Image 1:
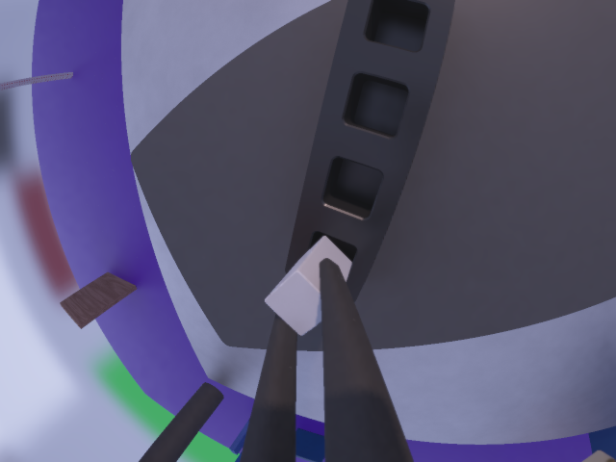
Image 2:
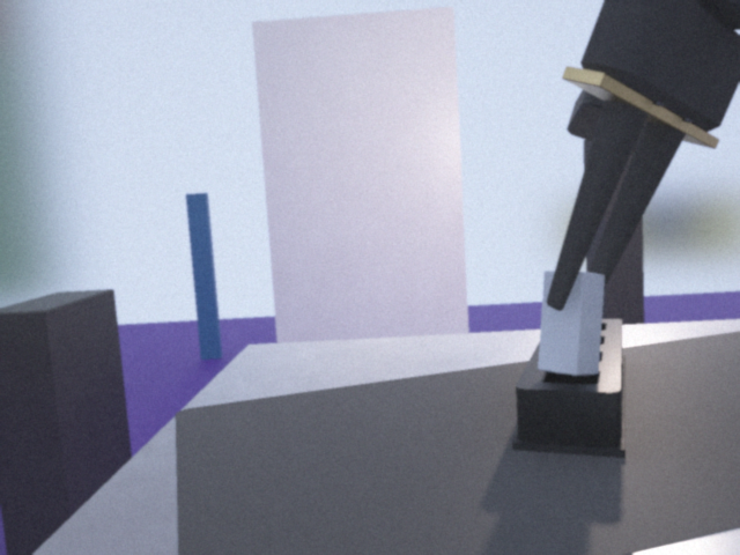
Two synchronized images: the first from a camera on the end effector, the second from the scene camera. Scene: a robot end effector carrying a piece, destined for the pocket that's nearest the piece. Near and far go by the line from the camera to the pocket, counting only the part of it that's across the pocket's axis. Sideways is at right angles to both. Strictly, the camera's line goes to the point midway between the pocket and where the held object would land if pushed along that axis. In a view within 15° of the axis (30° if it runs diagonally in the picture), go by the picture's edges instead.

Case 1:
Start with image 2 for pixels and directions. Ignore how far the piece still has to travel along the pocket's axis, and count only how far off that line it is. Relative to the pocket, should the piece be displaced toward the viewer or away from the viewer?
Away from the viewer
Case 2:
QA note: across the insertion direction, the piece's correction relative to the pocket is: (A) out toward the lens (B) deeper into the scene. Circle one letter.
B
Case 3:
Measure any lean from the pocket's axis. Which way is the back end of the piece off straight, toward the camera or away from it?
Away from the camera, by 10°.
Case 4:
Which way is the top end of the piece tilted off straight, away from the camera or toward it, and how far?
Away from the camera, 10 degrees
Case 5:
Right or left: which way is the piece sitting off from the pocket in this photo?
left
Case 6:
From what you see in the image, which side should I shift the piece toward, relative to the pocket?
The right
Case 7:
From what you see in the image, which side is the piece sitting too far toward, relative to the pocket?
The left
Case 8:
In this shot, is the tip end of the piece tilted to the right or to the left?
It's tilted to the left.
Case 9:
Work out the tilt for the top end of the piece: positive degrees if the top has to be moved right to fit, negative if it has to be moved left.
-5°
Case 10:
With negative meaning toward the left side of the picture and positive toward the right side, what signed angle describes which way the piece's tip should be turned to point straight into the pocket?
+5°
